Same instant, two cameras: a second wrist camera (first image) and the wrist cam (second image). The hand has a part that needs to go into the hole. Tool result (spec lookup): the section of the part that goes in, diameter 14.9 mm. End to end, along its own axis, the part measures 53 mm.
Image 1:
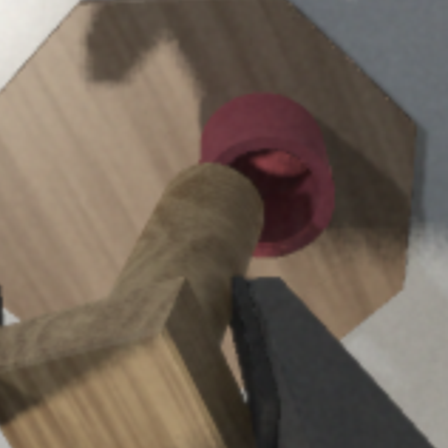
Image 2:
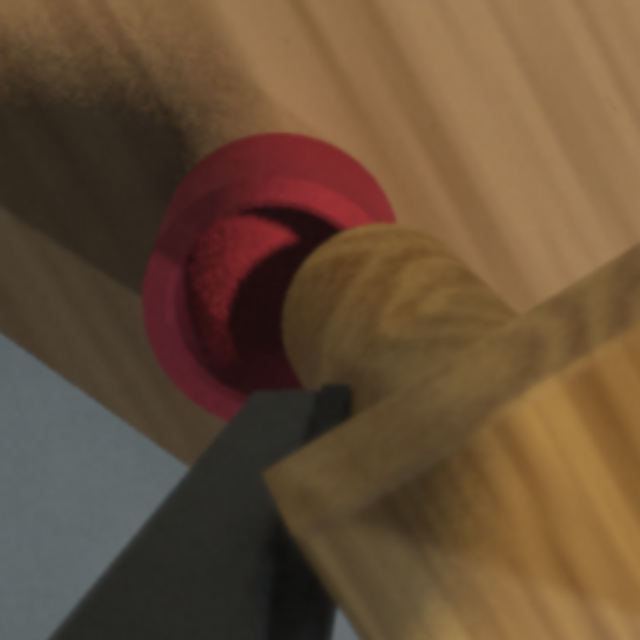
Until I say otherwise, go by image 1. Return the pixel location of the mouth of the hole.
[267, 199]
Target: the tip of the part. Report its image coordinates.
[215, 204]
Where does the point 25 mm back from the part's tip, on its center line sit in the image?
[174, 297]
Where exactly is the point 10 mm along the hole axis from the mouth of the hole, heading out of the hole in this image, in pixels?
[270, 234]
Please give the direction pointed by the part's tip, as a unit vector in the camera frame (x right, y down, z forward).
[0.33, -0.56, 0.76]
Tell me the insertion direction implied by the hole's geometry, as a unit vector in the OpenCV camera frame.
[0.12, -0.58, 0.80]
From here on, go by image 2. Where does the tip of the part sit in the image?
[374, 313]
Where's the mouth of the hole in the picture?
[274, 306]
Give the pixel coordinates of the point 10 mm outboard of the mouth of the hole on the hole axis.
[270, 346]
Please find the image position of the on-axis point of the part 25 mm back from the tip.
[460, 419]
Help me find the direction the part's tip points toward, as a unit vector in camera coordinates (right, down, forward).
[-0.26, -0.34, 0.90]
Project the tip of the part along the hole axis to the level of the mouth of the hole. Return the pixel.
[374, 304]
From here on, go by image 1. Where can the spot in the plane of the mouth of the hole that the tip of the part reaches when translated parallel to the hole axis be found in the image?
[215, 196]
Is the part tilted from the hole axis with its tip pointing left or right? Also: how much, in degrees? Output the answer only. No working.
11.9° right
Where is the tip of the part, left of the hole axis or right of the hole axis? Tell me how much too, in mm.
7.5 mm left
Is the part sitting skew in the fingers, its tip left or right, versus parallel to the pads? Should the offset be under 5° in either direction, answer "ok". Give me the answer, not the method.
Right
